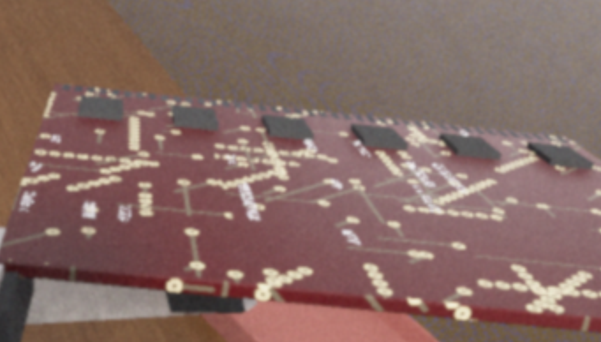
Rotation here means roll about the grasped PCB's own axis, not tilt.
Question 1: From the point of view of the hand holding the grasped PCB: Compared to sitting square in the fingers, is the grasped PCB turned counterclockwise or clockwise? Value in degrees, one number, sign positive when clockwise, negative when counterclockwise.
6
